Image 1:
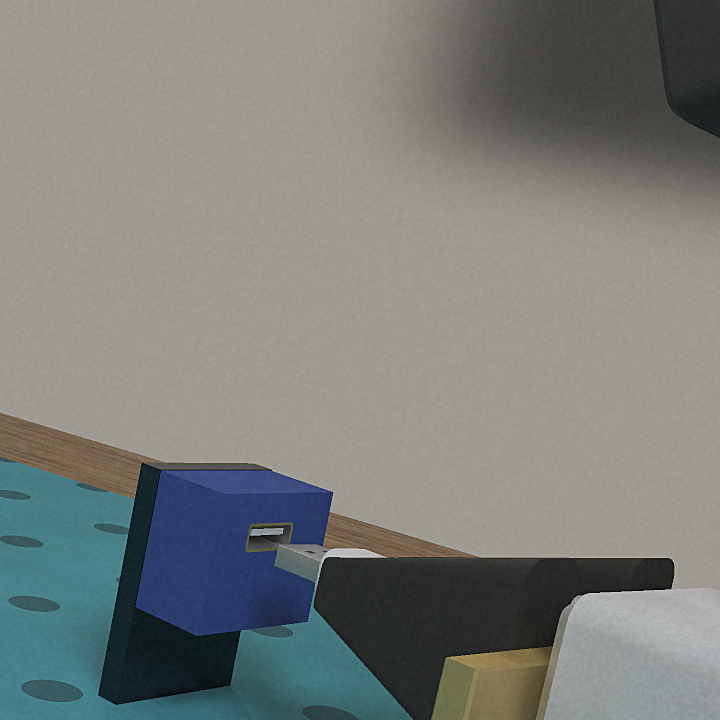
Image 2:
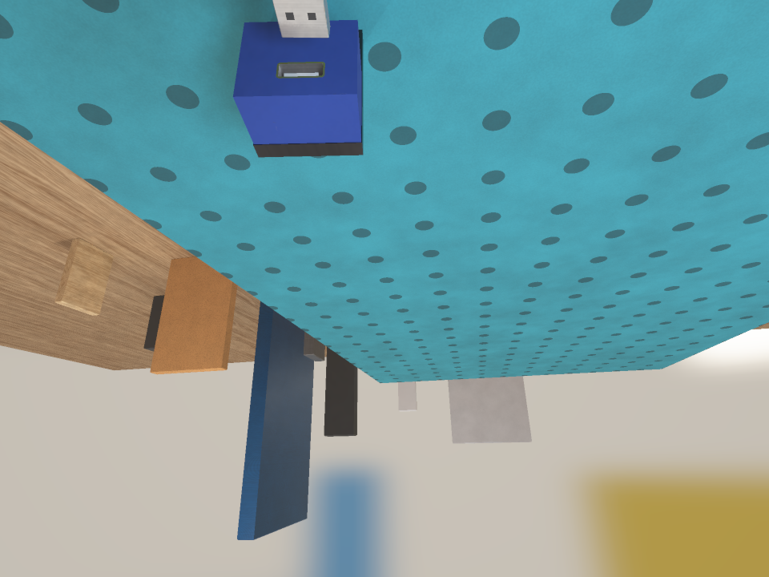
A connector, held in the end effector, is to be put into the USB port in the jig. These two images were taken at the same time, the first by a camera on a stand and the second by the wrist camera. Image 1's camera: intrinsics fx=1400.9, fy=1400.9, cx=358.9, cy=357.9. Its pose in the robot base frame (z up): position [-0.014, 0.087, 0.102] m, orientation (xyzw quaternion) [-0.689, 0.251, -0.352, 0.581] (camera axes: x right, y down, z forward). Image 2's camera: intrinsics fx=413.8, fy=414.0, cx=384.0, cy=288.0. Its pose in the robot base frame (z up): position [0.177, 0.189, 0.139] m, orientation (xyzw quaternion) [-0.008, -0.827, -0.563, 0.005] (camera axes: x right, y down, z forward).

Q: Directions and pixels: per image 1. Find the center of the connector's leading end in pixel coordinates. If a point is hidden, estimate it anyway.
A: x=295, y=555

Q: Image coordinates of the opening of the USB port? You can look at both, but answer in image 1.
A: x=269, y=537

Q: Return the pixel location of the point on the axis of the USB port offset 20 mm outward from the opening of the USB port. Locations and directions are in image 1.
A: x=342, y=565

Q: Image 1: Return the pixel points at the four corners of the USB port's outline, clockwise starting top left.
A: x=251, y=526, x=291, y=524, x=287, y=547, x=246, y=549

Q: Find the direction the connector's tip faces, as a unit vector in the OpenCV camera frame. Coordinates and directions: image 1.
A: [-0.76, -0.20, 0.62]

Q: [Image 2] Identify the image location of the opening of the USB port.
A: x=300, y=69

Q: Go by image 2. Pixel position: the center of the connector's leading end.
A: x=306, y=32

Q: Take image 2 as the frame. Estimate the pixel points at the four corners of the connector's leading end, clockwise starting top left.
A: x=283, y=25, x=330, y=26, x=329, y=38, x=281, y=38

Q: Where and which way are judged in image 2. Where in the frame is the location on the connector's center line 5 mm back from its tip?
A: x=302, y=12

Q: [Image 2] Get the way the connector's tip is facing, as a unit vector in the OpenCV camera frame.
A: [0.01, 0.37, 0.93]

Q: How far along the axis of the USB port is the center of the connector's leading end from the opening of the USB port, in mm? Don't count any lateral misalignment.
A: 11 mm

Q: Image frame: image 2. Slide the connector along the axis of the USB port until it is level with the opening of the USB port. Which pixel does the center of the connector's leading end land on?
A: x=313, y=68

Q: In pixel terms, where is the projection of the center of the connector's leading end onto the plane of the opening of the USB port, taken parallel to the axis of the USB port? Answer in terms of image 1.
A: x=257, y=540

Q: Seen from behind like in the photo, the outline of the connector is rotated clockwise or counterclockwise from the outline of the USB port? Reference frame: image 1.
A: clockwise

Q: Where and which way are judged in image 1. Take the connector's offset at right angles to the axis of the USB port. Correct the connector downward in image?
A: No

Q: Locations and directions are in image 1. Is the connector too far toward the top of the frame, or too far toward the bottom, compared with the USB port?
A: Too far toward the bottom

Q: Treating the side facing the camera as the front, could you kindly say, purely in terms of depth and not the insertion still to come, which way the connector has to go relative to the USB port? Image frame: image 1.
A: Toward the back

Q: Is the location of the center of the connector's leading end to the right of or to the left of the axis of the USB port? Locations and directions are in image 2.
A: right

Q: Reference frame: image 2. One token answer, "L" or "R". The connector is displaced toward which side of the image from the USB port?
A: R
